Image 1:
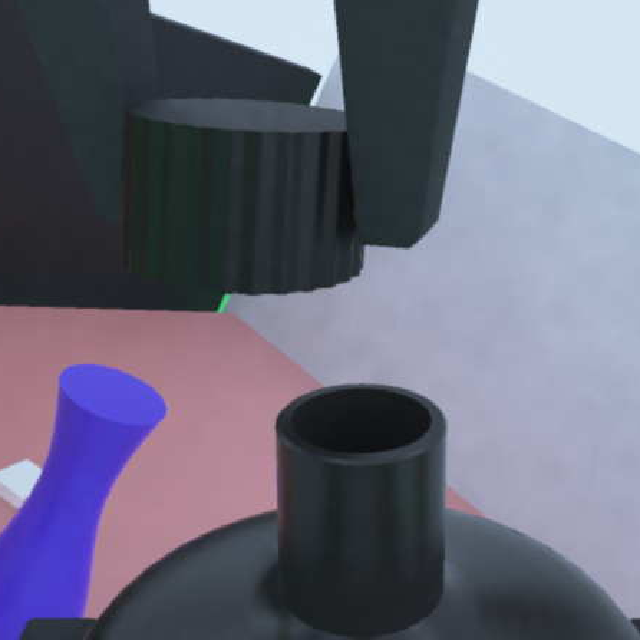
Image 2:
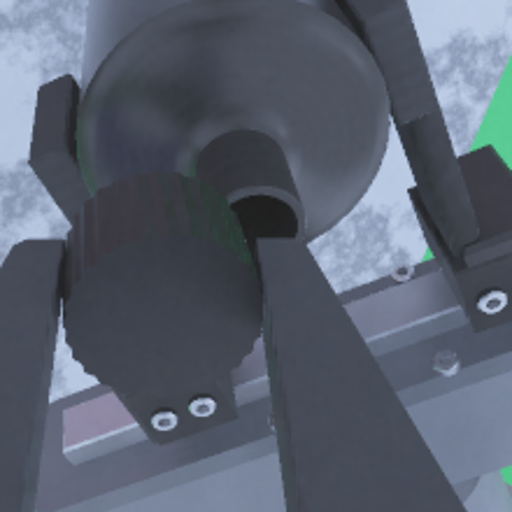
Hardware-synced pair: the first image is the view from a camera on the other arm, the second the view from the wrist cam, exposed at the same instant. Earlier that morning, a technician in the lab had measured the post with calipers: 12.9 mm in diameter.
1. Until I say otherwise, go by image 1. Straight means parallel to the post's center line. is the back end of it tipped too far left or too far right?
right
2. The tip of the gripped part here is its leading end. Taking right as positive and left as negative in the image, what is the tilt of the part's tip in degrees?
-4°
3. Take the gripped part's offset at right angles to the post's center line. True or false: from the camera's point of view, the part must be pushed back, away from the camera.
False
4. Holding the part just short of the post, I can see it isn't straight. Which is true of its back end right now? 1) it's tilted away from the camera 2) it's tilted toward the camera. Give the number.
1
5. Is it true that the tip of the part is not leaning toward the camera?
No
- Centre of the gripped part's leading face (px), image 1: (243, 258)
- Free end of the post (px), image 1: (361, 418)
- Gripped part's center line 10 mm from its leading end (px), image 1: (249, 139)
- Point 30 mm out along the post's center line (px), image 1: (359, 13)
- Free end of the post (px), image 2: (256, 229)
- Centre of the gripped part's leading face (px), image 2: (154, 249)
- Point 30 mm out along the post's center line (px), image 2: (306, 429)
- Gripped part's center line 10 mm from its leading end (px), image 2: (163, 306)
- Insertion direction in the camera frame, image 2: [-0.05, -0.48, 0.87]
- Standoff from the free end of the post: 9.4 mm
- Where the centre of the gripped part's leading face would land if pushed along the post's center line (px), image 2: (151, 200)
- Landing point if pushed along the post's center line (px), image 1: (247, 364)
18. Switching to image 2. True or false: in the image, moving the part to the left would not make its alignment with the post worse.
False
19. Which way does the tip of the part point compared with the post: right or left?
Left
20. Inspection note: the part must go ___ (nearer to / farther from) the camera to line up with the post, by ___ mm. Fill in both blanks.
Farther from, 6.9 mm
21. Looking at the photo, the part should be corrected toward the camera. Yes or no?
No
